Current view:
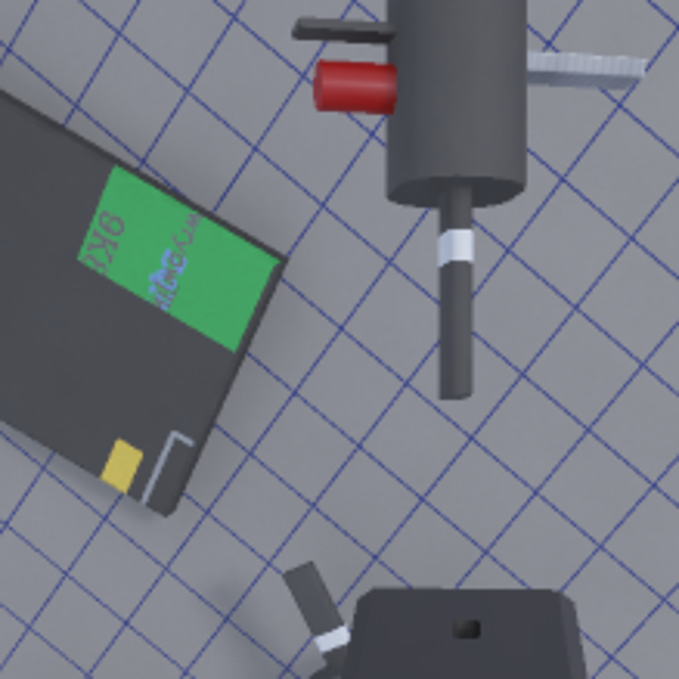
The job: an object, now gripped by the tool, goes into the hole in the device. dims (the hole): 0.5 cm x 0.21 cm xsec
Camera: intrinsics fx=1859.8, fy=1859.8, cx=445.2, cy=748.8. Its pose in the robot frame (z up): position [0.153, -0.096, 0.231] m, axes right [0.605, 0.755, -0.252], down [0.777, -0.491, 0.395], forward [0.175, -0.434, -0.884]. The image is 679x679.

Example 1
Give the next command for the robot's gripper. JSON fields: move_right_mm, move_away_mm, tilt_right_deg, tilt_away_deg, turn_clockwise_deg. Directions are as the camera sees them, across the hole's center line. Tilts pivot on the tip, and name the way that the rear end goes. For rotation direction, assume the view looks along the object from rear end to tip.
{"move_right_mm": 1.1, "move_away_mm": -0.7, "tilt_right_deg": 1, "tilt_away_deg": -15, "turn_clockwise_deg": 14}
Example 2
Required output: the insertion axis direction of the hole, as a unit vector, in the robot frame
[0.78, -0.62, 0.05]
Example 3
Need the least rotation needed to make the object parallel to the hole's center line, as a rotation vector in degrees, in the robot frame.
[9, 11, -4]
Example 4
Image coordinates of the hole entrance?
(466, 629)
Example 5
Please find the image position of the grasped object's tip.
(454, 397)
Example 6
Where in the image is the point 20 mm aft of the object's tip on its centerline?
(455, 109)
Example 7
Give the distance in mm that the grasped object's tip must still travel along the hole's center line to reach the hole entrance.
17.1 mm
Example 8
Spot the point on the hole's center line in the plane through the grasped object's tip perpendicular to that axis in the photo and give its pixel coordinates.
(470, 399)
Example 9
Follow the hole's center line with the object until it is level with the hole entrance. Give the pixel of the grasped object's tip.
(452, 626)
